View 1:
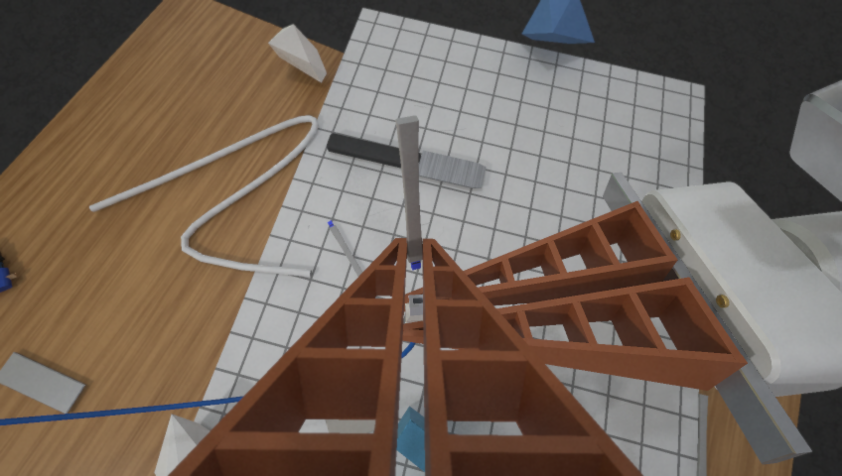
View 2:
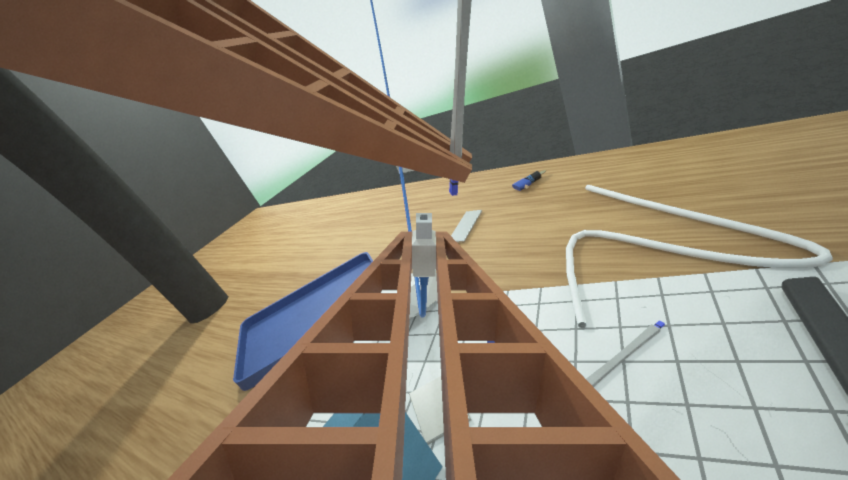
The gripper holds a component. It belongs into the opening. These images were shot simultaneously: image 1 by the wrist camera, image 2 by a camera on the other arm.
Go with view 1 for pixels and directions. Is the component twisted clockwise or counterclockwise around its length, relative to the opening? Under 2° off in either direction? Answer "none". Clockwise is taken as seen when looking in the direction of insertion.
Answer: Counterclockwise
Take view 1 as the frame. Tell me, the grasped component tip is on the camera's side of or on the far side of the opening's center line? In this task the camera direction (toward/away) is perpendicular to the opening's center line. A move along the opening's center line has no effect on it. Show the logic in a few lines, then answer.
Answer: View 1: tip at (415,267), opening at (418,300)
View 2: tip at (453,193), opening at (424,217)
Let g be the gap along the axis, d the offset away from view 1's camera, and s the offset to the right in view 1
s ≈ -1.2 mm
In view 1 it looks 13.4 mm out along the axis: 0.53 g + 0.85 d + 0.01 s = 13.4
In view 2 it looks 8.2 mm out along the axis: 0.89 g - 0.05 d - 0.46 s = 8.2
Solving: g = 9.2 mm, d = 10.1 mm
Answer: Far side
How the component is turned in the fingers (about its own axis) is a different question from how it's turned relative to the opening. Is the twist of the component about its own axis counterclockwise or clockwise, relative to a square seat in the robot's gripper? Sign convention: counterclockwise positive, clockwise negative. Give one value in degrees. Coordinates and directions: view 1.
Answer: +17
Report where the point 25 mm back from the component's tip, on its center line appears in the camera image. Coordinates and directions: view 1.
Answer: (413,225)
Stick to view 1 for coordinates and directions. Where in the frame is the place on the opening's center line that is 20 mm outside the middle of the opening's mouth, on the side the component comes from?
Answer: (418,271)
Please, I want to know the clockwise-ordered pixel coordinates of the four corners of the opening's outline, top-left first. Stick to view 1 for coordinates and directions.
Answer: (412,298), (423,297), (423,303), (413,303)
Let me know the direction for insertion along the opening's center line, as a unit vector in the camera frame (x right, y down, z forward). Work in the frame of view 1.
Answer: [-0.02, 0.66, 0.75]
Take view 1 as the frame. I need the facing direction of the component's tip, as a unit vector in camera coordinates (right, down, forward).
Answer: [0.03, 0.67, 0.74]
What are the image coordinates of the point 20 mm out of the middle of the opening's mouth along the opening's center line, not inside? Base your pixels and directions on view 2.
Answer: (424,163)
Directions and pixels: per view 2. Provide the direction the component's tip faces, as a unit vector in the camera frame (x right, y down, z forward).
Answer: [-0.02, 0.88, 0.48]
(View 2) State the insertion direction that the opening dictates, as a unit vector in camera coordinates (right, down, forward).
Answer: [0.00, 0.86, 0.51]
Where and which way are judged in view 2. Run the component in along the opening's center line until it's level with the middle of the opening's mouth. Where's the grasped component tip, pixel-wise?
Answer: (452,217)
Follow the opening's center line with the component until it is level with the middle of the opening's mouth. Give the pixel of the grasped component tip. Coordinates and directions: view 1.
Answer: (415,280)
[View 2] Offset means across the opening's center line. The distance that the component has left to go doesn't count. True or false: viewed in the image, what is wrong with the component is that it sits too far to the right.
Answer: True
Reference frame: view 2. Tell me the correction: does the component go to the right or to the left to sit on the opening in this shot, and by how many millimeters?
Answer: To the left, 10.1 millimeters
